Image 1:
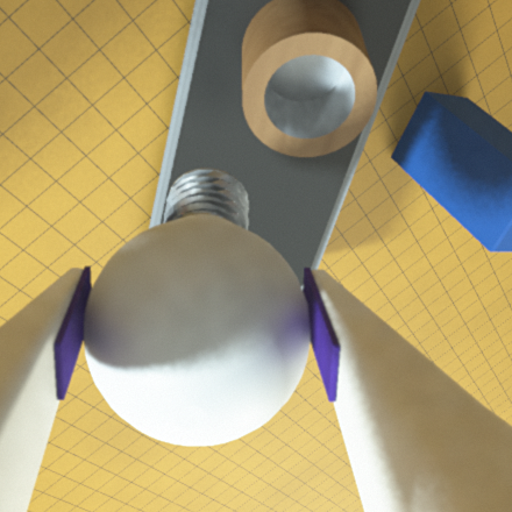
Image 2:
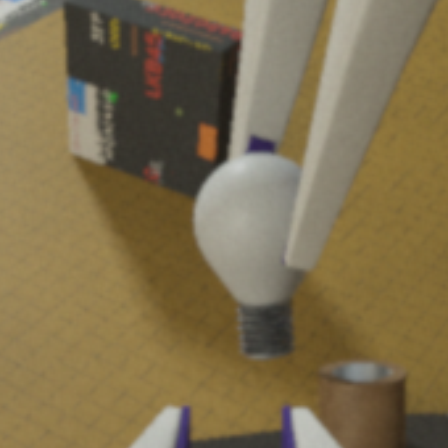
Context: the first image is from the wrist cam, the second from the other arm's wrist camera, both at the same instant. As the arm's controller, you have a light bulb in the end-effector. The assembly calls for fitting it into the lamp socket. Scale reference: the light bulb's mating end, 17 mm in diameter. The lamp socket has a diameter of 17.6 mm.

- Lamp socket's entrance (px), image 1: [309, 98]
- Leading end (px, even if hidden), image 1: [207, 200]
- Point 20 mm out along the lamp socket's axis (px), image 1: [317, 148]
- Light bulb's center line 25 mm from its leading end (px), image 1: [201, 277]
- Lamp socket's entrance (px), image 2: [362, 371]
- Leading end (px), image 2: [268, 352]
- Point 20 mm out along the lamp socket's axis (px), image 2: [362, 305]
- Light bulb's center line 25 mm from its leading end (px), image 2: [263, 270]
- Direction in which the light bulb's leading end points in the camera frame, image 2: [0.07, 0.94, 0.33]
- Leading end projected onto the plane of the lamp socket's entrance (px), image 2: [268, 367]
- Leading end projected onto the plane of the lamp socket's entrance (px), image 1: [208, 188]

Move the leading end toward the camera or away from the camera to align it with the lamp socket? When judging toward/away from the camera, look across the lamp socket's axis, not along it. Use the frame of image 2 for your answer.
Toward

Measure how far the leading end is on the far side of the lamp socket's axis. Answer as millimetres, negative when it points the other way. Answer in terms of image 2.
+6.6

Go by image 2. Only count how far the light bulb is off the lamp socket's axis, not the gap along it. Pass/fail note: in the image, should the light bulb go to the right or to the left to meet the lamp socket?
To the right
